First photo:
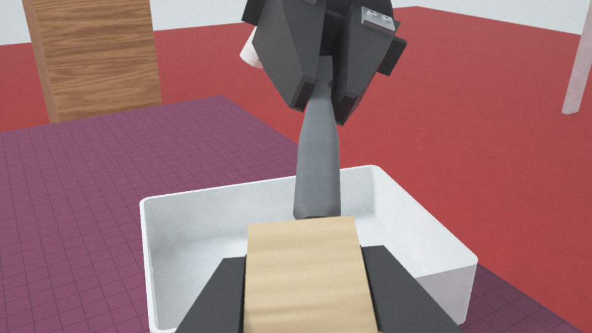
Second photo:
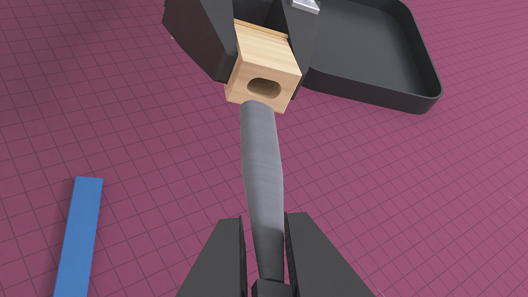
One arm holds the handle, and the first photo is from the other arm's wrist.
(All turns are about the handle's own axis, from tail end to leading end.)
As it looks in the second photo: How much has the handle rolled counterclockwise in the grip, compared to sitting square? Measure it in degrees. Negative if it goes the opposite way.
-26

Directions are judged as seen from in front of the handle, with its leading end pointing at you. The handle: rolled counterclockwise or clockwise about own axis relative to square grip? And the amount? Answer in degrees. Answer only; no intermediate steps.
26 degrees counterclockwise
